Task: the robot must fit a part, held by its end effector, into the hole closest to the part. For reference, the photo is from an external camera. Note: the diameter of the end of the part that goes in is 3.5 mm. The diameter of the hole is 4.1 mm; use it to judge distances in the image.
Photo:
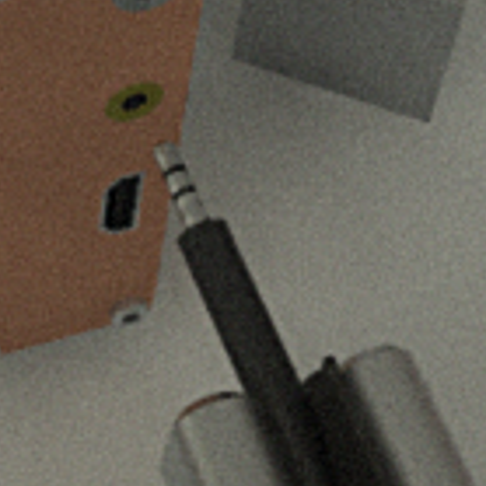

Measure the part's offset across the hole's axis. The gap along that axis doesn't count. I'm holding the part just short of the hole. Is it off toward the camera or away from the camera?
It's off toward the camera.
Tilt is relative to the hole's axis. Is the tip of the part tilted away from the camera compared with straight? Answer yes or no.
no
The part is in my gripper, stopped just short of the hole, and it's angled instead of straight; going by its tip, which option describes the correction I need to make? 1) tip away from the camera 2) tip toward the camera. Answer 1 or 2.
1
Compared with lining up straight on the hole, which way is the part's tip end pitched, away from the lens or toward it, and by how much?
Toward the lens, 5°
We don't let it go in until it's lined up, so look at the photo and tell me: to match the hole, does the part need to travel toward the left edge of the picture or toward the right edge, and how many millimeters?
Toward the left edge, 1.1 mm
